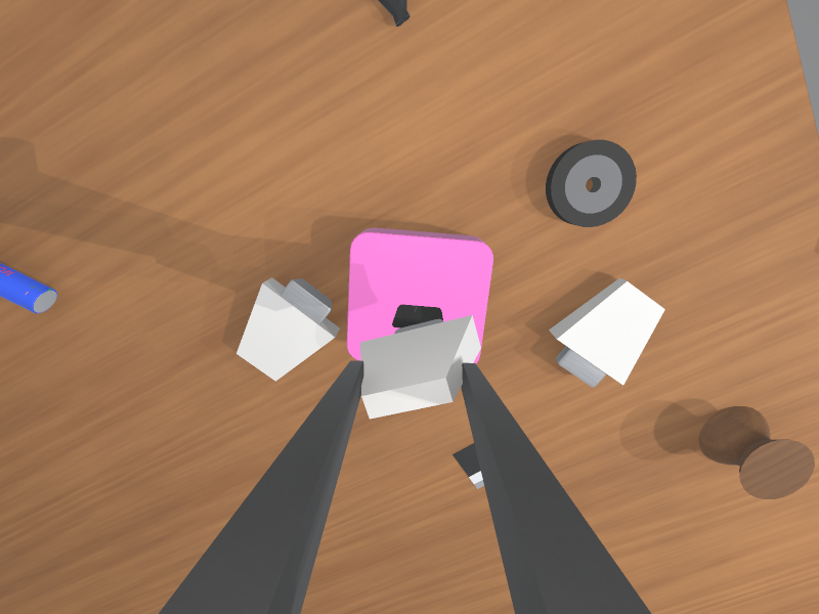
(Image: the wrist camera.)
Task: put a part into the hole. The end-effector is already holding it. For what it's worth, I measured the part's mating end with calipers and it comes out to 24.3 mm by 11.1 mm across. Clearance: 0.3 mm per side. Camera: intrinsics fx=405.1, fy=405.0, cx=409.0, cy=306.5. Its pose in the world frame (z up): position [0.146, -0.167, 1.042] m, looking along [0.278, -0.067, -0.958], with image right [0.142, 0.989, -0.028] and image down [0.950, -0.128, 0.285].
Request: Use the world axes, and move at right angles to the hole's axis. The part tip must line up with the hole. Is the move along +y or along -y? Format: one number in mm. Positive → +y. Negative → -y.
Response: -2
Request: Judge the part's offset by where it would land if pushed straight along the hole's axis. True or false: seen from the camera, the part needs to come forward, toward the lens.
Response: False
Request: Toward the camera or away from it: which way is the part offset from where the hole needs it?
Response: Toward
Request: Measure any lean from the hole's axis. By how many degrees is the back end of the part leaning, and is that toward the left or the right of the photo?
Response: 4.9°, toward the left.
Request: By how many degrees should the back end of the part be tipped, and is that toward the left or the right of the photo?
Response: 4.9°, toward the right.
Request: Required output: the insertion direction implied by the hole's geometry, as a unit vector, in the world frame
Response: [0.00, 0.00, -1.00]
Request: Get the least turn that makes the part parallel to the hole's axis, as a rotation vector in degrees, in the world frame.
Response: [-5, 1, 0]
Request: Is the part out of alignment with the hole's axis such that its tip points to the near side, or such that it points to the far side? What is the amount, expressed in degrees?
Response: 0.5 deg to the far side
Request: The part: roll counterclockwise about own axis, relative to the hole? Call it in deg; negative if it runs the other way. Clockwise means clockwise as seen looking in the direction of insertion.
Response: +21.0
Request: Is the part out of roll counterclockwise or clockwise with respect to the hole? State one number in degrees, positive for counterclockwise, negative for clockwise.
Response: +21.0
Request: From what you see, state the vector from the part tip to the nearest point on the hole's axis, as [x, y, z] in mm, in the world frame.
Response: [1.5, -1.6, 0.0]
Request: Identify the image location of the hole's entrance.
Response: (419, 317)
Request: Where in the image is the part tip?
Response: (422, 335)
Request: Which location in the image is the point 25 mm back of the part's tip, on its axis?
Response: (415, 361)
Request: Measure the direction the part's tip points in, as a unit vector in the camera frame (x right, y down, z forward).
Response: [0.11, -0.27, 0.95]
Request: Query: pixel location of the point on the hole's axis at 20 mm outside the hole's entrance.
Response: (418, 332)
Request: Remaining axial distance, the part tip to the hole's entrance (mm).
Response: 29 mm
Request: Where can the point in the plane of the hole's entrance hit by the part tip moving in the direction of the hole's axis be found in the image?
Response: (421, 314)
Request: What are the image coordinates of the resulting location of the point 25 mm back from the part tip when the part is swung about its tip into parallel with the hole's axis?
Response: (422, 361)
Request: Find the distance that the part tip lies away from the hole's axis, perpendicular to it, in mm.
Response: 2
